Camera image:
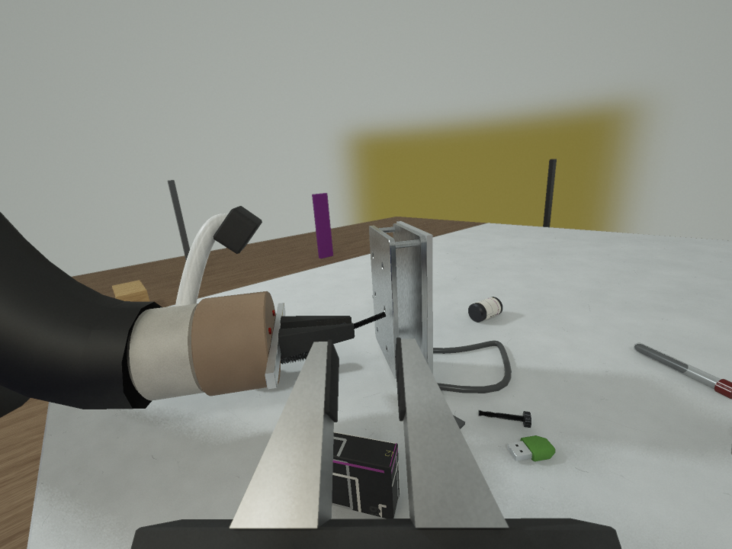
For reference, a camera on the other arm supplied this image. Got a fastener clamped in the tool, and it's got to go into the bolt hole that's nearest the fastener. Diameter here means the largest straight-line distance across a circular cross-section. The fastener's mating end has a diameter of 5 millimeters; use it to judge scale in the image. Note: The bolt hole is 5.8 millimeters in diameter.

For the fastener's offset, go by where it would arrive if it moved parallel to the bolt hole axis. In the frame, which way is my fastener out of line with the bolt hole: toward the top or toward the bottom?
bottom

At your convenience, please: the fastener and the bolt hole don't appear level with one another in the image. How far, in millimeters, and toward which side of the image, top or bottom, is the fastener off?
Toward the bottom, 4.4 mm

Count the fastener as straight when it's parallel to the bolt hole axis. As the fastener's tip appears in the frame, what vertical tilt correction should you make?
Tip tilted down

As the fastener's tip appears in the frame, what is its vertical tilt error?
Tip tilted up

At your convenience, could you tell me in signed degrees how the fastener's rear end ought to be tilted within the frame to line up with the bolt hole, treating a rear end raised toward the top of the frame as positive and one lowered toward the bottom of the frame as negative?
+13°
